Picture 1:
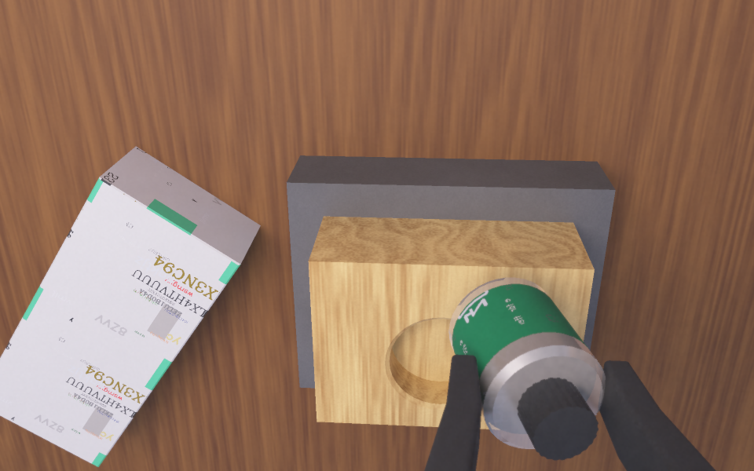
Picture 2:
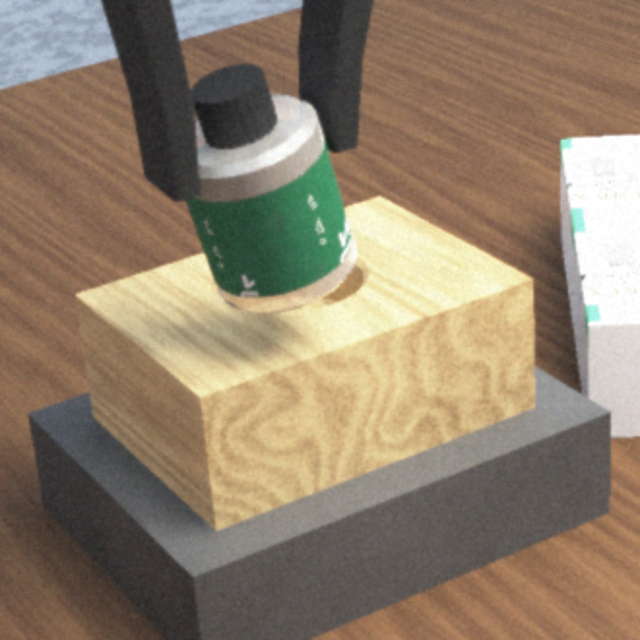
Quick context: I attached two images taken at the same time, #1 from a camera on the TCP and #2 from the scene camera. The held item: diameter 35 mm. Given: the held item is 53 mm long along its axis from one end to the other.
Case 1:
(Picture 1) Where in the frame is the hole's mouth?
(441, 365)

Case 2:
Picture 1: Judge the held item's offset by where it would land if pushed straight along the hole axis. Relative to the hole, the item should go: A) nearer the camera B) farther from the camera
B

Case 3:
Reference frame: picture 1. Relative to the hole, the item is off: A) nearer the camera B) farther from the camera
A

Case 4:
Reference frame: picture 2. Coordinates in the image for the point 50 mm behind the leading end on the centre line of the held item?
(230, 96)

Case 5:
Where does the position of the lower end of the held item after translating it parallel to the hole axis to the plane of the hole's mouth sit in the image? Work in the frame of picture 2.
(294, 339)

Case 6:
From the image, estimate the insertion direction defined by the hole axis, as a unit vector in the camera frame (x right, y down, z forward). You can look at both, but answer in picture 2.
[0.11, 0.87, 0.48]

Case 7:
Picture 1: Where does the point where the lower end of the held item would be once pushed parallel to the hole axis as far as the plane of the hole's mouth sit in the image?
(495, 294)

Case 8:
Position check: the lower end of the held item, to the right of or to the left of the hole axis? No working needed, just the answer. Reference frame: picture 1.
right

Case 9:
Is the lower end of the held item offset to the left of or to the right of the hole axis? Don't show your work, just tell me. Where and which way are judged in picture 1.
right

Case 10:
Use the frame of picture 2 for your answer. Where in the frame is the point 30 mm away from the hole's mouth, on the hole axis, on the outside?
(281, 171)

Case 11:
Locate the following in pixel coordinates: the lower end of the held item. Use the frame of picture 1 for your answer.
(500, 322)

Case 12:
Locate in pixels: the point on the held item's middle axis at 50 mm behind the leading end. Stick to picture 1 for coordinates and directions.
(560, 425)

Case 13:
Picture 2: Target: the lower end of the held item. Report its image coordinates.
(288, 275)

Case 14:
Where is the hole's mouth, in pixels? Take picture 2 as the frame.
(290, 277)

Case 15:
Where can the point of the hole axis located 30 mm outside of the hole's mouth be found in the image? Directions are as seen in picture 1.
(442, 420)

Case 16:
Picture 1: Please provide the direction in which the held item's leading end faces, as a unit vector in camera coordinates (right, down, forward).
[-0.16, -0.42, 0.89]
